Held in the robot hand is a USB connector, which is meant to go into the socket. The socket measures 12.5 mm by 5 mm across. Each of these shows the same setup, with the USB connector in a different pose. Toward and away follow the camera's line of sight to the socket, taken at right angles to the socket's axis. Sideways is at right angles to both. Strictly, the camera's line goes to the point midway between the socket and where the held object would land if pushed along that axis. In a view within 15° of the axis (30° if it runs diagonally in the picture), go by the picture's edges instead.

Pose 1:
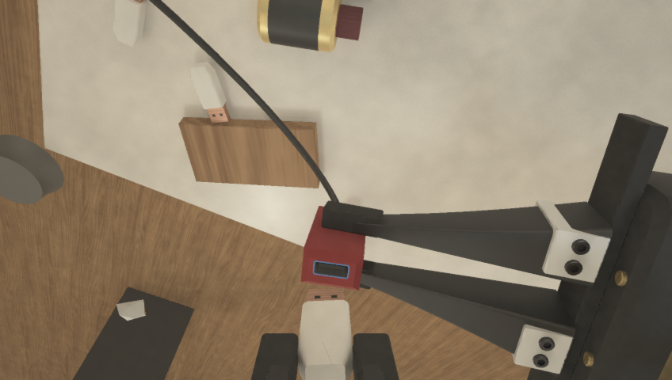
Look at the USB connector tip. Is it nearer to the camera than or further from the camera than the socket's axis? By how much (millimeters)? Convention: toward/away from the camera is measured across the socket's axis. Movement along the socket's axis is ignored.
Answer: 0.0 mm
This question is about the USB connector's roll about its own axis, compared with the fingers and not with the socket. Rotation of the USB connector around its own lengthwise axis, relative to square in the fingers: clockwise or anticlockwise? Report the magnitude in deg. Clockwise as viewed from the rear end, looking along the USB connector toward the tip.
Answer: anticlockwise, 3°

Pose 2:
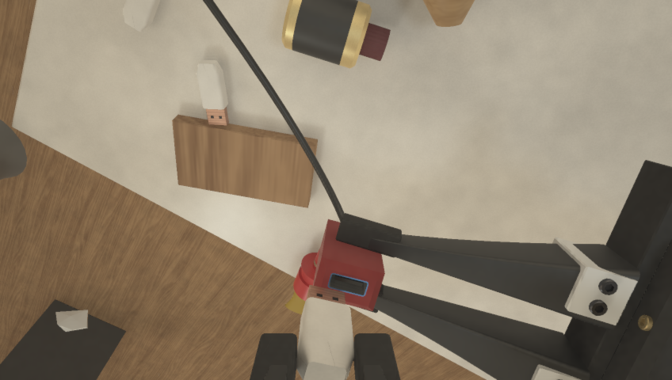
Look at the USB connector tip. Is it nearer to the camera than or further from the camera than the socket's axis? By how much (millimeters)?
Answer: further, 2.2 mm
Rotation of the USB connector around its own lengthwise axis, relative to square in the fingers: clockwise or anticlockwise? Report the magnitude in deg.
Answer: clockwise, 14°

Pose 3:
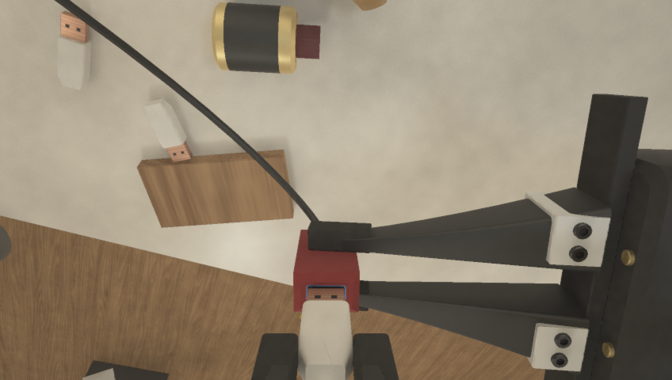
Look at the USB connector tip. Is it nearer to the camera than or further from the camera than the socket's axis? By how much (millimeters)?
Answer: 0.0 mm
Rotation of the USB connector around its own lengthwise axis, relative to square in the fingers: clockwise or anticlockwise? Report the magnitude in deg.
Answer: 0°

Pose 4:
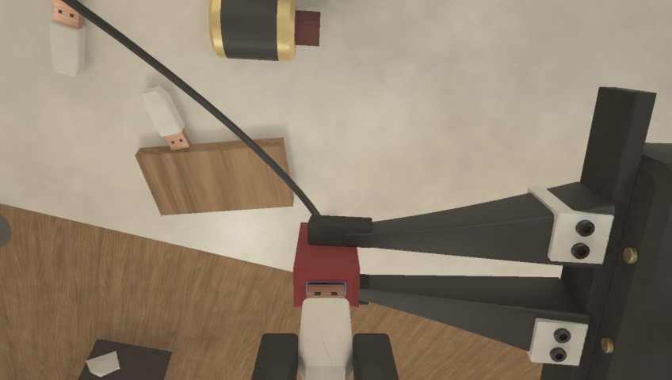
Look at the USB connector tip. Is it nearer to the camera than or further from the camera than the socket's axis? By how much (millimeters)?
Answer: nearer, 0.1 mm
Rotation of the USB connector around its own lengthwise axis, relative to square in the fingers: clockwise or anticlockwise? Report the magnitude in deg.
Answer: 0°

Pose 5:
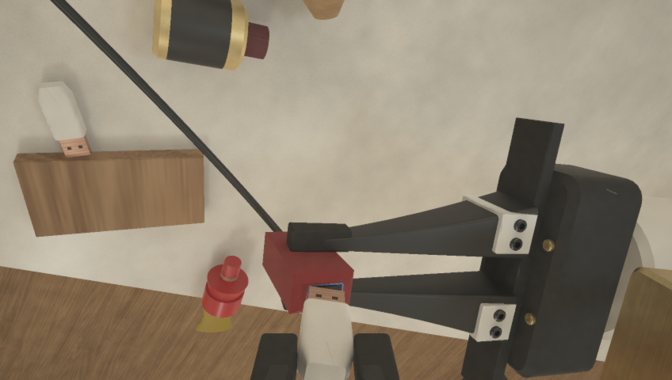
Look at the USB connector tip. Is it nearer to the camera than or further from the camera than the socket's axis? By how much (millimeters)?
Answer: nearer, 1.7 mm
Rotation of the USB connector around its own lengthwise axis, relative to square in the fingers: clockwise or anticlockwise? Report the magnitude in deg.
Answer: clockwise, 9°

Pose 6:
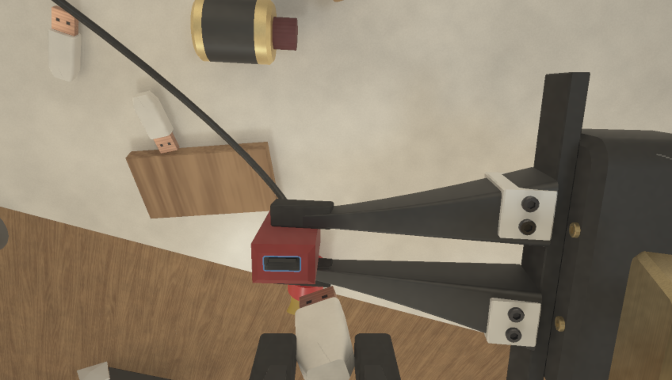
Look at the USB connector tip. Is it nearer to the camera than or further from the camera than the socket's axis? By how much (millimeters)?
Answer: further, 5.6 mm
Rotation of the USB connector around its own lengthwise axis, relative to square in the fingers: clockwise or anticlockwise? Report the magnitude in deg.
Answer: anticlockwise, 18°
